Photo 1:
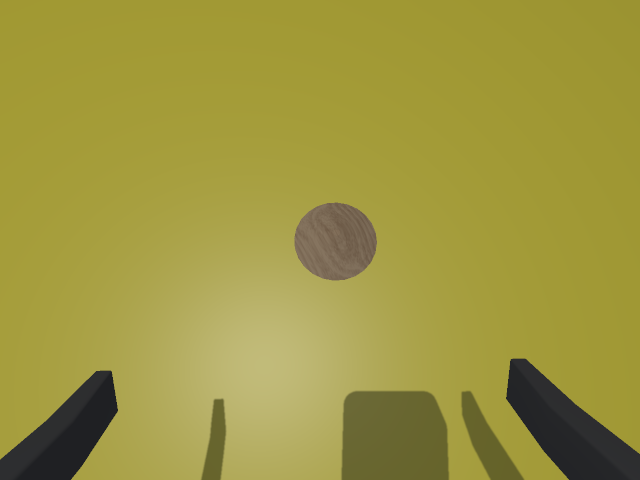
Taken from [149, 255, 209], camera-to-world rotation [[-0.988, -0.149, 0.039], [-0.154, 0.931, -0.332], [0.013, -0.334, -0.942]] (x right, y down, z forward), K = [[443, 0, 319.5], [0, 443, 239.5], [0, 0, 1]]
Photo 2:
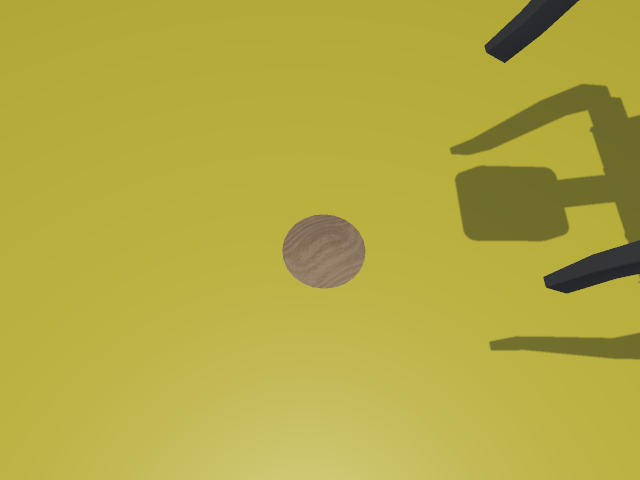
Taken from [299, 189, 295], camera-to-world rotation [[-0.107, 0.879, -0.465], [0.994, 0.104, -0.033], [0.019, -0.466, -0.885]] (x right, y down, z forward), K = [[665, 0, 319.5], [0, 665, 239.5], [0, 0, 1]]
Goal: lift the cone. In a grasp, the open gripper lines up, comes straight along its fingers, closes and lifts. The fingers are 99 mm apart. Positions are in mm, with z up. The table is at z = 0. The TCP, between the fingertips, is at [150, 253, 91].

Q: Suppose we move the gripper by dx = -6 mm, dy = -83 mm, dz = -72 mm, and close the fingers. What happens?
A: The fingers miss it, and close on air.

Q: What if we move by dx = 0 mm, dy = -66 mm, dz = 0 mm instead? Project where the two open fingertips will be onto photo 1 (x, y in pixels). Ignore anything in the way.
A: [183, 159] and [510, 153]

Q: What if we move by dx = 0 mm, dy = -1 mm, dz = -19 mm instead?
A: [143, 388] and [481, 378]

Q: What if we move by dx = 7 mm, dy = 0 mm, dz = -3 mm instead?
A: [95, 387] and [477, 376]
